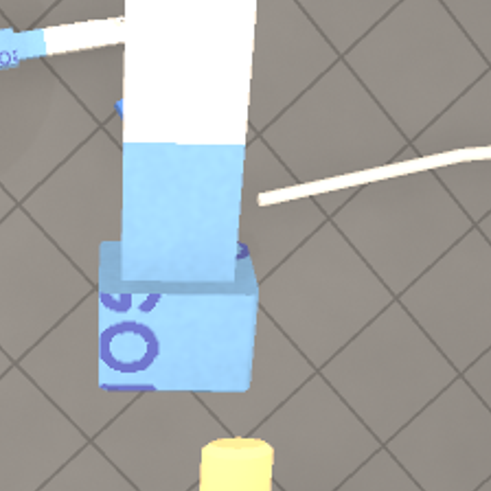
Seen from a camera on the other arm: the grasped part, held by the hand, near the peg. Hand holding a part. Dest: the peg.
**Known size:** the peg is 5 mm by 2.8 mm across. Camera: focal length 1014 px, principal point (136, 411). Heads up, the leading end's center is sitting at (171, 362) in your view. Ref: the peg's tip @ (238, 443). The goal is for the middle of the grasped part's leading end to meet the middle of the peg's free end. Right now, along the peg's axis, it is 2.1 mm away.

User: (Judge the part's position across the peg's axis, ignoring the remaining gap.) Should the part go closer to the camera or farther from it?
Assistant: Closer
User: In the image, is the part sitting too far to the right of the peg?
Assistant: No
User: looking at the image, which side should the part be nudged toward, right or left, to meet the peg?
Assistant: right
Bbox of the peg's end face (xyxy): [210, 437, 266, 448]
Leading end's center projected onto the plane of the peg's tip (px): (171, 387)
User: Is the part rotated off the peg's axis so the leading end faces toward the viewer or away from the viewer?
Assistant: Away
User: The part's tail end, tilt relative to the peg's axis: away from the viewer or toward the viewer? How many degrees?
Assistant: Toward, 9 degrees
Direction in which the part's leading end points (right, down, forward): [-0.02, 0.84, 0.55]
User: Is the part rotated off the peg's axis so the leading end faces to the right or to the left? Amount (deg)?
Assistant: Left, 1 degree
